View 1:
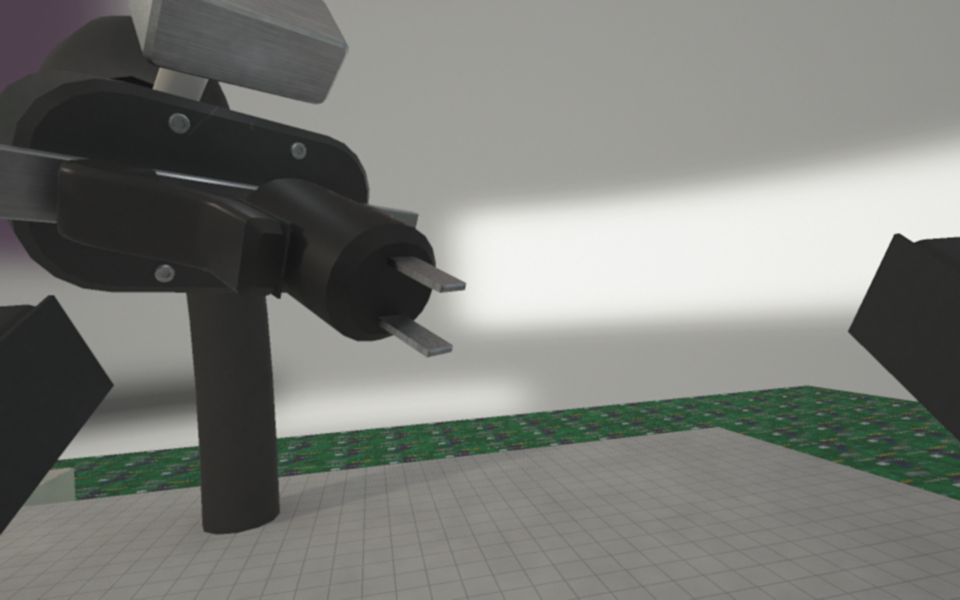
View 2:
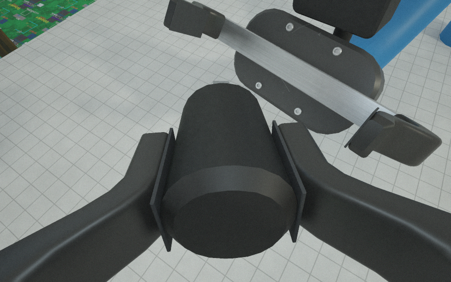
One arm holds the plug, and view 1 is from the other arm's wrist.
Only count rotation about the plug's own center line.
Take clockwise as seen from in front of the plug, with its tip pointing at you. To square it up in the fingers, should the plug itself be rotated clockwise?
Yes
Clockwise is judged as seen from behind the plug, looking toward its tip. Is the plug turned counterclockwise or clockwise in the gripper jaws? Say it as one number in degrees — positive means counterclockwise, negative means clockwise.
-5
